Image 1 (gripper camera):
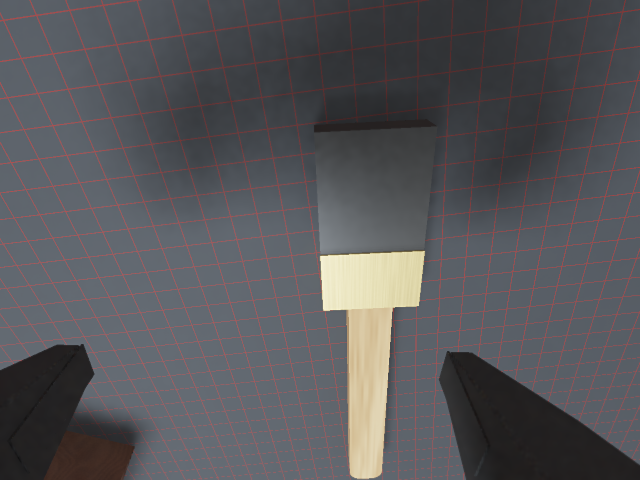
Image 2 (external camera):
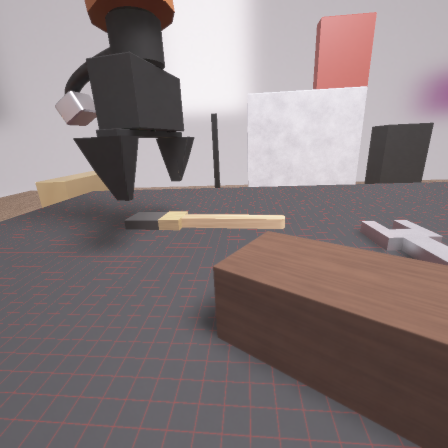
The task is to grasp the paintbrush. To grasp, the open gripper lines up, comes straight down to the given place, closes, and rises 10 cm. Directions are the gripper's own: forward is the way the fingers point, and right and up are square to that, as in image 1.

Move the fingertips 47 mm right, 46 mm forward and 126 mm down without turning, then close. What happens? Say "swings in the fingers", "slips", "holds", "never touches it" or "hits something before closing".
holds

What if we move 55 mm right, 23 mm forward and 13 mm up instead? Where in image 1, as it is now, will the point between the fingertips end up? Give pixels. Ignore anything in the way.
(444, 283)

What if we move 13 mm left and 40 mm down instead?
(235, 445)

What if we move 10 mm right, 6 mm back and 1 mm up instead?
(303, 375)
